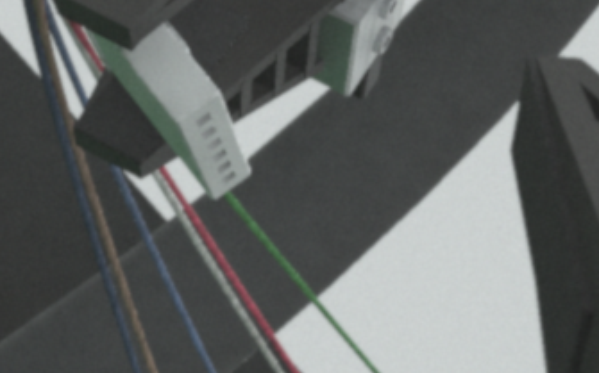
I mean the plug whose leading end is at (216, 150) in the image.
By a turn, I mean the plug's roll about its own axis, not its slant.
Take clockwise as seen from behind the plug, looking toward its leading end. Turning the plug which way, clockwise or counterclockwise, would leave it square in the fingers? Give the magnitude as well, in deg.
counterclockwise, 13 deg
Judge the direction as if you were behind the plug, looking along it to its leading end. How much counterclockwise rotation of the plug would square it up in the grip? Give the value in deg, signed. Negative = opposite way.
13
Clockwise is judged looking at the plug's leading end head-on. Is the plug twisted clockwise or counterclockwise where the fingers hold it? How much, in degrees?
counterclockwise, 13 deg
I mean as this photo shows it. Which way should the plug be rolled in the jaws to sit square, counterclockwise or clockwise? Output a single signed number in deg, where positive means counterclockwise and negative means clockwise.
-13
